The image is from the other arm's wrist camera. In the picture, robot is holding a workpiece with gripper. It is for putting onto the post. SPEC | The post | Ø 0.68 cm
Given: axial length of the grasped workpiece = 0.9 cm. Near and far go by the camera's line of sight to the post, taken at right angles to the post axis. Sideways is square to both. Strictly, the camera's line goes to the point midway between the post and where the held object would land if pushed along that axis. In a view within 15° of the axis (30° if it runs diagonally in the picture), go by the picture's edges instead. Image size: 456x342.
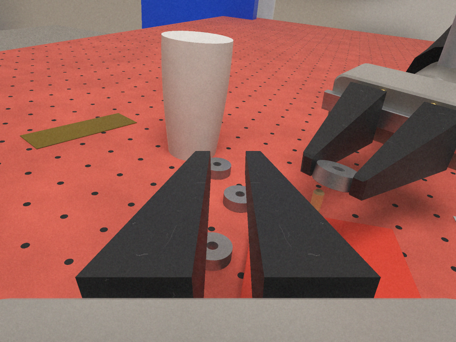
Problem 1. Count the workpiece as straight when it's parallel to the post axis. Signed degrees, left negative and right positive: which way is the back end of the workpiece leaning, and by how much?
+5°
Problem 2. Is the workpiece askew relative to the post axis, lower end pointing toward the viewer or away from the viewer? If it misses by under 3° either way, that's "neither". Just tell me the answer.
toward
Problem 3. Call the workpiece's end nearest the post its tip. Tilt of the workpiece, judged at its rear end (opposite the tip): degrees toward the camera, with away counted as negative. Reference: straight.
-11°
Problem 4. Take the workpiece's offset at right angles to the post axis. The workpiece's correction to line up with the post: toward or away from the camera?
Away
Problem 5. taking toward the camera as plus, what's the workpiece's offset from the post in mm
+6.5 mm
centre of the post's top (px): (319, 190)
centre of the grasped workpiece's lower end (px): (333, 182)
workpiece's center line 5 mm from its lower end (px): (336, 174)
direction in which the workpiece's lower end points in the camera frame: [-0.23, 0.91, 0.35]
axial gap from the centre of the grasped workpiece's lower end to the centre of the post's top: 11.2 mm
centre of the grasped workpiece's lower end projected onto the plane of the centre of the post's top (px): (328, 198)
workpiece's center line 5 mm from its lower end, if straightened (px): (335, 175)
